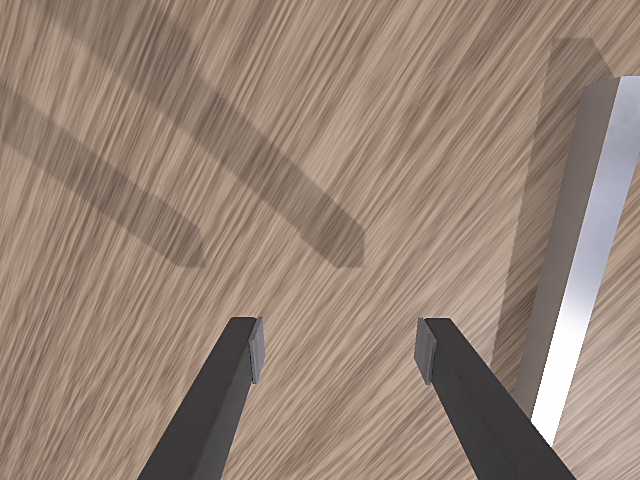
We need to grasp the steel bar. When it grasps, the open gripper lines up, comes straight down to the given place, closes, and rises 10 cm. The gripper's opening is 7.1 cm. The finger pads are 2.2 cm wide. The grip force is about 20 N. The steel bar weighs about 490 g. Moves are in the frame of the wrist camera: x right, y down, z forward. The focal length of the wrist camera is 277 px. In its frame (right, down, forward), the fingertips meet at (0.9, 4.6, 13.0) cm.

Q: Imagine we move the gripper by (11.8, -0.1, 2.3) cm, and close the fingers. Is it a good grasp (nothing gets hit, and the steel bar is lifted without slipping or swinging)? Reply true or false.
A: true

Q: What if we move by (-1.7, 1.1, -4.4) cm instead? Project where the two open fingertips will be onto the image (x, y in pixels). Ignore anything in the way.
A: (181, 422) and (410, 424)

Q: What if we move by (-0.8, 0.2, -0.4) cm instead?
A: (245, 344) and (401, 344)
